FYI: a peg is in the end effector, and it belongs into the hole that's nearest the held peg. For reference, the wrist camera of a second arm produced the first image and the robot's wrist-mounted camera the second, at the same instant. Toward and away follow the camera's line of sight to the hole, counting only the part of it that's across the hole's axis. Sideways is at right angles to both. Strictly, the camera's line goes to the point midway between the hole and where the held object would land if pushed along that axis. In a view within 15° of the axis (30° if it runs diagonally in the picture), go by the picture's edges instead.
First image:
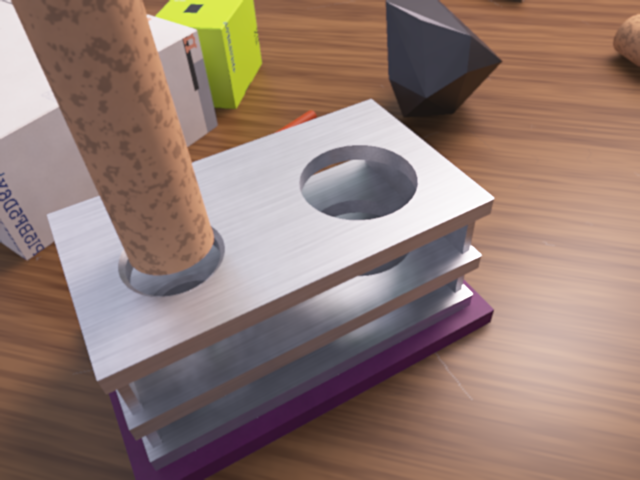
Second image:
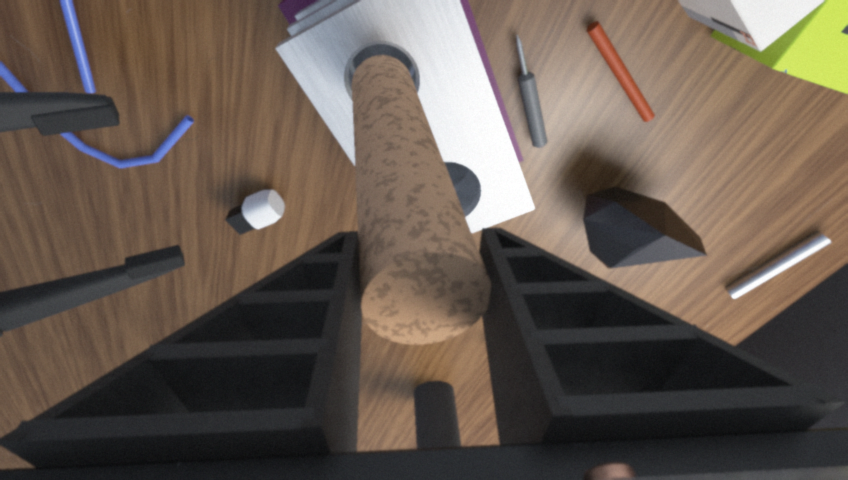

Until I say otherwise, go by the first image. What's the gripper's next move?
Tilt the peg's back end 5° toward the viewer, pivoting on its tip. Then guide it straight in.
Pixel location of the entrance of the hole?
(171, 255)
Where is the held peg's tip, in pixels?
(171, 245)
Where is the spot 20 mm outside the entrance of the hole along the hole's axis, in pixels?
(152, 201)
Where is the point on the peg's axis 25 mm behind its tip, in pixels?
(142, 169)
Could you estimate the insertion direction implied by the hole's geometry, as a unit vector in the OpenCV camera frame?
[0.05, 0.70, 0.71]
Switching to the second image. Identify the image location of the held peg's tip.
(382, 87)
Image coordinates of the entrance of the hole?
(382, 81)
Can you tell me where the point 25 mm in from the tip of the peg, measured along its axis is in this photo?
(387, 112)
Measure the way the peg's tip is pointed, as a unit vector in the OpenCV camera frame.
[-0.15, -0.62, 0.77]
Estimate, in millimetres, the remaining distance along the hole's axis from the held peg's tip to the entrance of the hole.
4.1 mm
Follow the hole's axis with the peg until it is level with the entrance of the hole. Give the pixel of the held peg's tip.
(382, 83)
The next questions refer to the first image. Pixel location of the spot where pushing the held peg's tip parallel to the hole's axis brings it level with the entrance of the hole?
(174, 255)
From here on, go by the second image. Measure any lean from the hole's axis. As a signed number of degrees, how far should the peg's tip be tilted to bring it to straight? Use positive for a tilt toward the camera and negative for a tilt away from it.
+3°
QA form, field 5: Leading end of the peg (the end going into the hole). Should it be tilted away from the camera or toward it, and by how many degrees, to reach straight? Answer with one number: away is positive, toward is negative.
-3°
